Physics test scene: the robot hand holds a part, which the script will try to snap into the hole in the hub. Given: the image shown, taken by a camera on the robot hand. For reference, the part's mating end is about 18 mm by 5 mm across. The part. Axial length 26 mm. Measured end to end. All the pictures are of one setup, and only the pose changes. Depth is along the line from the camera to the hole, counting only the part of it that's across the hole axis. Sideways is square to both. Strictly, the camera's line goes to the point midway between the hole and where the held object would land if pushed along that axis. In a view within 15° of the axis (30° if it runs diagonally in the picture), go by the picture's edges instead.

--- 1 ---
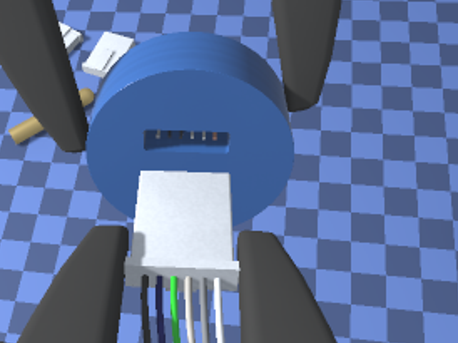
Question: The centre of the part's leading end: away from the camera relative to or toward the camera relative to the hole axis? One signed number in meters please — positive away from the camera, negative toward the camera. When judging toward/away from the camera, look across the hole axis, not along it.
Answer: 0.000
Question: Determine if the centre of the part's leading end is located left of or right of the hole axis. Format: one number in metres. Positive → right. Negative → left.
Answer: 0.000
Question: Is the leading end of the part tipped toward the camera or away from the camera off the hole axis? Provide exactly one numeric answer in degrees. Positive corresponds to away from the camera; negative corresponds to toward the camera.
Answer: 0
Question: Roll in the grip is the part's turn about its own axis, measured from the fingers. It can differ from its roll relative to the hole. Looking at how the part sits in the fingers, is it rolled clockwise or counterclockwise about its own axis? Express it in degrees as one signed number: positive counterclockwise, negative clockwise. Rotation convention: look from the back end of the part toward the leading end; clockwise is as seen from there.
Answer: 0
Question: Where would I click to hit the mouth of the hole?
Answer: (186, 141)
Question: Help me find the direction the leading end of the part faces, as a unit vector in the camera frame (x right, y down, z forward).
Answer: [0.05, -0.66, 0.75]

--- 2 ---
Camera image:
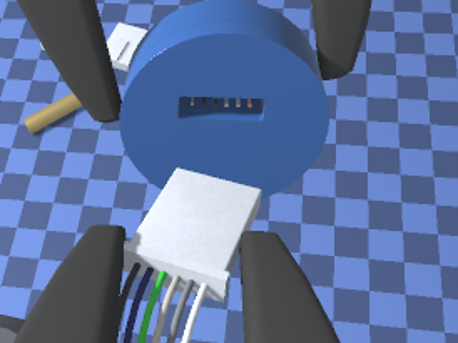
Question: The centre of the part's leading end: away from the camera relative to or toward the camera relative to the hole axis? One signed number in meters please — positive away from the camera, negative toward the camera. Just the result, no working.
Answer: +0.006
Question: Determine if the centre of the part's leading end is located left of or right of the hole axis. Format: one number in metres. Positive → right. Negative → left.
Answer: -0.001
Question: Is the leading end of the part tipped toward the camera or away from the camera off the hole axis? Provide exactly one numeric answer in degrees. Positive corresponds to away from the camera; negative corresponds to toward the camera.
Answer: +3
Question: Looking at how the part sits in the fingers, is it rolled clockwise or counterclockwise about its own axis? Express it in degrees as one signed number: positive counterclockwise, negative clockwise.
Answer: -1
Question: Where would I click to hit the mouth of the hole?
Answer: (221, 109)
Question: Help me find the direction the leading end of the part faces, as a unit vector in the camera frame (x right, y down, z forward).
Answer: [0.38, -0.58, 0.72]

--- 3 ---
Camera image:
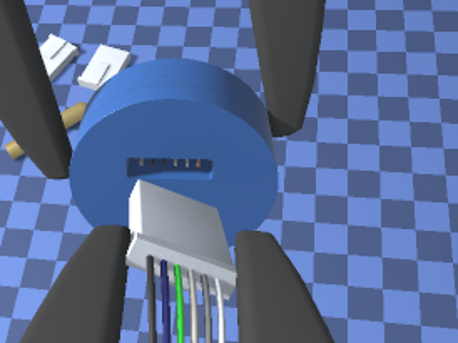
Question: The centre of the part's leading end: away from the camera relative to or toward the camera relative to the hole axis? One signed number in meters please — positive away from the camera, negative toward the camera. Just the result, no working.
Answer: +0.001
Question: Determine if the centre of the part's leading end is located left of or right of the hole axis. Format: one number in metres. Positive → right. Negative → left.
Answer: +0.001
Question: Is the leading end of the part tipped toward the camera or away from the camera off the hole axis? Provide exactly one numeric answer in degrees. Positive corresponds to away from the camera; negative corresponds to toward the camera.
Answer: +17
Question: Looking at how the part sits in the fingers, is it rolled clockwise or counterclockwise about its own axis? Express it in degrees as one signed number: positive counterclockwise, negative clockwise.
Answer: -22
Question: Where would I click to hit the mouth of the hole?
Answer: (169, 169)
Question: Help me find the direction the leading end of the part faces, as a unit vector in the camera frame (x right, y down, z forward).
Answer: [-0.04, -0.41, 0.91]

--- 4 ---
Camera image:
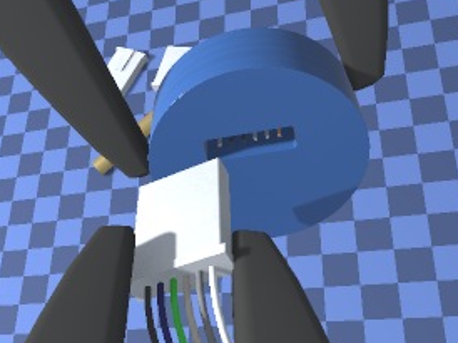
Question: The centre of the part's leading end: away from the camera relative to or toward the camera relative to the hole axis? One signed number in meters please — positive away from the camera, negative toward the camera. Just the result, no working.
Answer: +0.003
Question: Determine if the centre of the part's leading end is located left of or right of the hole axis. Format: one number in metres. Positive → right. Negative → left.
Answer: -0.014
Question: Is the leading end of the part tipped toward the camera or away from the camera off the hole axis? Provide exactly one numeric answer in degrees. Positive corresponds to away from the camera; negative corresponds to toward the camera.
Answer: 0
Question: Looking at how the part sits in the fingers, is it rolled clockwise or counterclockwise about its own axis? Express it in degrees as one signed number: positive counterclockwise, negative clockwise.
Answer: +28
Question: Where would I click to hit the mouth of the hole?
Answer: (249, 144)
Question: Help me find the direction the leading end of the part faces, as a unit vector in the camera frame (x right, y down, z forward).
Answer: [0.05, -0.66, 0.75]

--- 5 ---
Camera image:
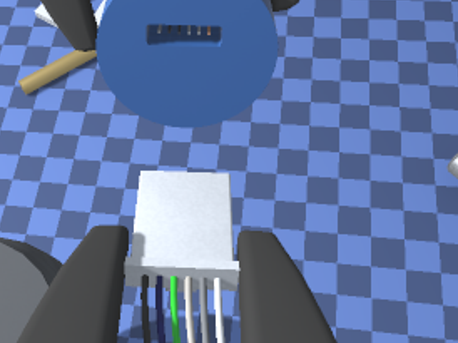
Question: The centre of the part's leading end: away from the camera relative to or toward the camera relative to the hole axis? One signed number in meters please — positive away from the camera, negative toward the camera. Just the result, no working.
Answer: +0.007
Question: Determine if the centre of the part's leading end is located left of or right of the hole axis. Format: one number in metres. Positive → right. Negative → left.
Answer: +0.002
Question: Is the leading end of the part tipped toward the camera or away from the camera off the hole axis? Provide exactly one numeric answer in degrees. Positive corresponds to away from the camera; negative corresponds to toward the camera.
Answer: 0
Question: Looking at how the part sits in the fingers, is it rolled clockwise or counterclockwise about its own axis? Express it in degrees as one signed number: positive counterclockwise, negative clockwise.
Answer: 0
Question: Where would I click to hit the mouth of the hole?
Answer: (183, 35)
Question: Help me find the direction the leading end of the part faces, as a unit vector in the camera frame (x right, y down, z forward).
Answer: [0.05, -0.66, 0.75]

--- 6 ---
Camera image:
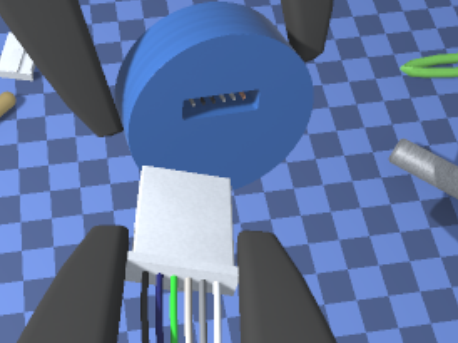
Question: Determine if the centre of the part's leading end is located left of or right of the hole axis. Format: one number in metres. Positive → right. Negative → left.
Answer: -0.014
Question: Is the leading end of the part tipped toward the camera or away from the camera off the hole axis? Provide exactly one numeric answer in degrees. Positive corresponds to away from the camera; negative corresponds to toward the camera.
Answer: +7
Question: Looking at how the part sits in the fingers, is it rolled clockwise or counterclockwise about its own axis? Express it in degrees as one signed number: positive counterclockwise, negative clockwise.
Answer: -9
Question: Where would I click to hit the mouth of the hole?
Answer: (221, 104)
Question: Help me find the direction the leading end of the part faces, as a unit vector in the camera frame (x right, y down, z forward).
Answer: [0.05, -0.66, 0.75]
